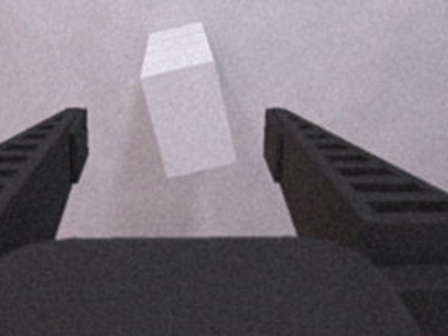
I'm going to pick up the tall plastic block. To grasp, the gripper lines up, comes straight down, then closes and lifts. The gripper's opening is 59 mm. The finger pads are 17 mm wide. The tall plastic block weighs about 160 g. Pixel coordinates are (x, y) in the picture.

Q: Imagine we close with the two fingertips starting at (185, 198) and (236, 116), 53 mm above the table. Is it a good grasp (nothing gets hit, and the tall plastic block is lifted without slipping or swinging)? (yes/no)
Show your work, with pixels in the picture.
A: Way in: a finger hits the tall plastic block at (231, 138).
Answer: no
